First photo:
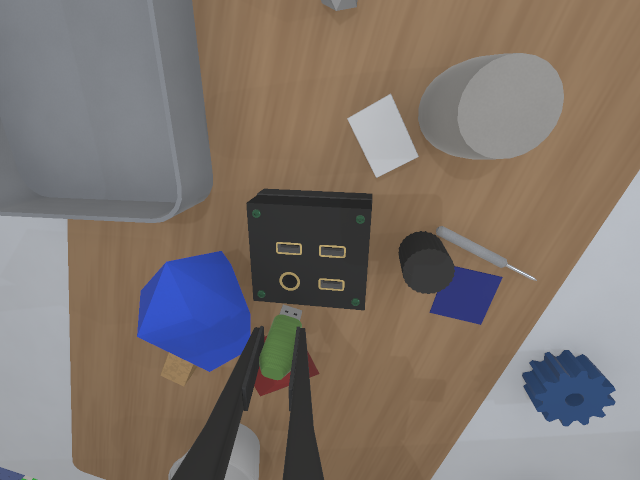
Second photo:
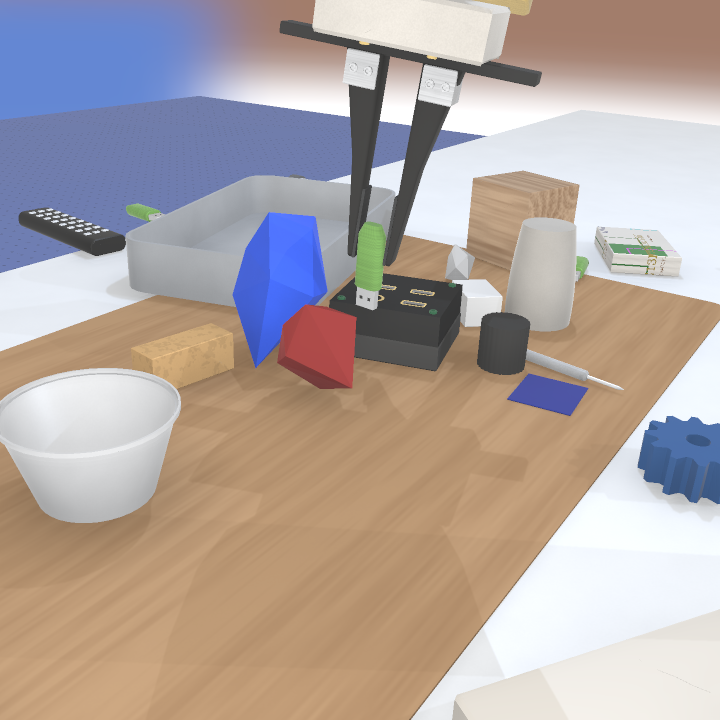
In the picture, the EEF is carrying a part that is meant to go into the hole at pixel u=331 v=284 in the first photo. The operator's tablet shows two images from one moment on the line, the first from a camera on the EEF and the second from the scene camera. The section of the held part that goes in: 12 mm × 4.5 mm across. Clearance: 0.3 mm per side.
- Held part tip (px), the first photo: (291, 310)
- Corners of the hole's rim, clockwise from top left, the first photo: (320, 279), (342, 281), (342, 289), (320, 287)
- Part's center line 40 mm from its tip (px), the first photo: (276, 360)
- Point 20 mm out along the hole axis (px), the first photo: (327, 304)
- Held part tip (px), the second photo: (366, 306)
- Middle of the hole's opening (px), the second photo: (413, 303)
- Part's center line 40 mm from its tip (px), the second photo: (372, 238)
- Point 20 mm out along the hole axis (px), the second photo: (415, 270)
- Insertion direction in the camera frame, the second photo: [-0.04, 0.91, 0.42]
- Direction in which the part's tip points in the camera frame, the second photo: [-0.07, 0.89, 0.44]
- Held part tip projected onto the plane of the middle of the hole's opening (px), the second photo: (366, 308)
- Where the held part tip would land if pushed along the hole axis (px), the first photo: (292, 309)

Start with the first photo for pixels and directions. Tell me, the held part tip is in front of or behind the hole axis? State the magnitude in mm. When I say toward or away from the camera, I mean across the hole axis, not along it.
Behind, 23.8 mm

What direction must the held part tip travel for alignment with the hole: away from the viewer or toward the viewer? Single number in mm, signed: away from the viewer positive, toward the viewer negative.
-23.8

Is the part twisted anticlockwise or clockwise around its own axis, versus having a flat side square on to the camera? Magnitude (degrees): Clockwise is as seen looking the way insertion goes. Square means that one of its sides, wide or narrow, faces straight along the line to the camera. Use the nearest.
Clockwise, 1 deg

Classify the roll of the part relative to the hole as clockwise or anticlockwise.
Clockwise

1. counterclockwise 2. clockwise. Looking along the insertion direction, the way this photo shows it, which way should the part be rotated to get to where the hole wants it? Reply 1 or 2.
1

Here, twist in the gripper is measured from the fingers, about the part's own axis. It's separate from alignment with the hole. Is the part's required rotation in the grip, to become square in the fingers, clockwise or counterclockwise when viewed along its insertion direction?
Counterclockwise

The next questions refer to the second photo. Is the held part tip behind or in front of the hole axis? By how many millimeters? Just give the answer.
In front, 11.7 mm

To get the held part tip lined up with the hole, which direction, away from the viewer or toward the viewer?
Away
